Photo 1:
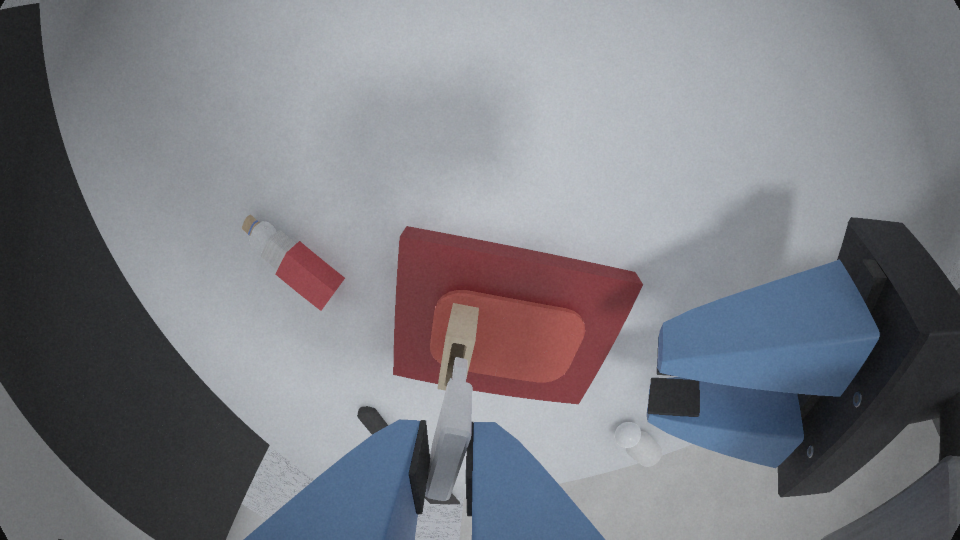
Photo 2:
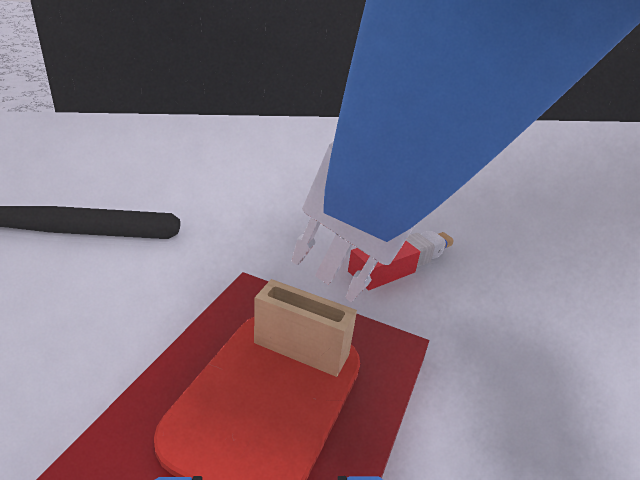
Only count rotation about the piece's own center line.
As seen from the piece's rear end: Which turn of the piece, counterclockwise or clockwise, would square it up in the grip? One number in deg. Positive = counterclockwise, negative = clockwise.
14
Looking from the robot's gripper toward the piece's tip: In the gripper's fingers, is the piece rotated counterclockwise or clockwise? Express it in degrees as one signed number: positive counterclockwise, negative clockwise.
-14
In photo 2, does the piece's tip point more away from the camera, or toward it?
away
